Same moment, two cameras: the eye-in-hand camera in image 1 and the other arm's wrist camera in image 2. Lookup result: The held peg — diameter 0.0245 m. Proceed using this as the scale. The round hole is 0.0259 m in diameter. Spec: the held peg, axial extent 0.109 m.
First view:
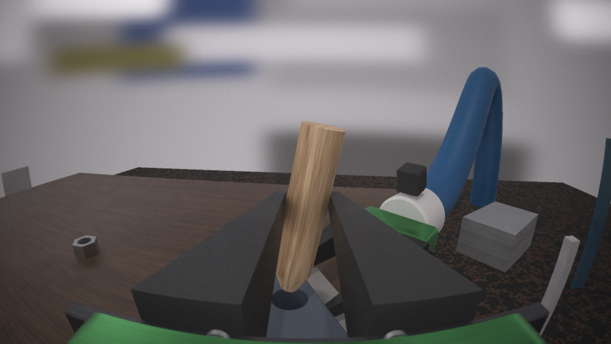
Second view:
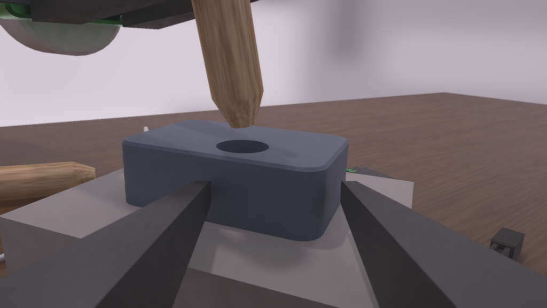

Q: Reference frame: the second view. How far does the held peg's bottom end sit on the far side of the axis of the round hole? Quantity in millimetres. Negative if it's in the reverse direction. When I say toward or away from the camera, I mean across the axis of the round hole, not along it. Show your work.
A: The second view: tip at (243, 124), round hole at (242, 146)
The first view: tip at (289, 286), round hole at (289, 298)
Let g be the gap along the axis, d the offset away from the second view's camera, and s the offset to the right in the second view
s ≈ 0.0 mm
In the second view it looks 10.4 mm out along the axis: 0.97 g + 0.25 d = 10.4
In the first view it looks 0.0 mm across the axis (right is positive): -0.73 d - 0.68 s = 0.0
Solving: g = 10.7 mm, d = 0.0 mm
Final answer: 0.0
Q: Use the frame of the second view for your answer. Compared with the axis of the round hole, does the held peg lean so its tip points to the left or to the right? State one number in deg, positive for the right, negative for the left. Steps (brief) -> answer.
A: Tip at (243, 124)
50 mm back along its center line: (223, 14)
If it were straight, that would be at (245, 13)
The difference has a component of 21.4 px to the left
At about 2.3 px/mm, that's 21.4 / 2.3 = 9.3 mm
Its back end leans asin(9.3 / 50) = 11° that way, so its tip points to the right
Final answer: 11
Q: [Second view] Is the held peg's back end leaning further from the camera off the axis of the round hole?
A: no
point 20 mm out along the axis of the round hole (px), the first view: (288, 275)
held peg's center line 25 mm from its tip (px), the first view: (295, 257)
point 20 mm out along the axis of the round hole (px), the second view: (243, 105)
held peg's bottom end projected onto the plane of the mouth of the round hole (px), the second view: (242, 146)
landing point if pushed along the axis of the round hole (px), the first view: (289, 298)
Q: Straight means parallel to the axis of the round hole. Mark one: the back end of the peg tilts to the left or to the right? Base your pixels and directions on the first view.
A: right
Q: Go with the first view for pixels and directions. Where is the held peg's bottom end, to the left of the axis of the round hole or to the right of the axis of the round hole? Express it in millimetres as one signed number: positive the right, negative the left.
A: 0.0
